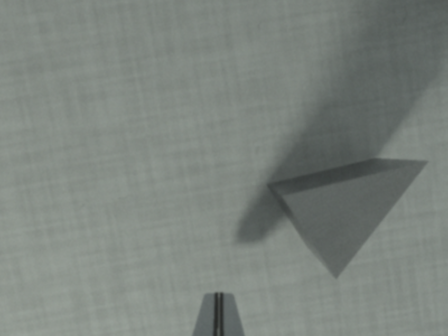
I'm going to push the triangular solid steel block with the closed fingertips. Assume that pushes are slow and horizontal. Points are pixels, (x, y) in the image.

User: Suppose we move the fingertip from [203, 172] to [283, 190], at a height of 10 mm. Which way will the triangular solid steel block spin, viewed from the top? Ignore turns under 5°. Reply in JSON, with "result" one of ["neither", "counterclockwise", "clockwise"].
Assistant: {"result": "neither"}
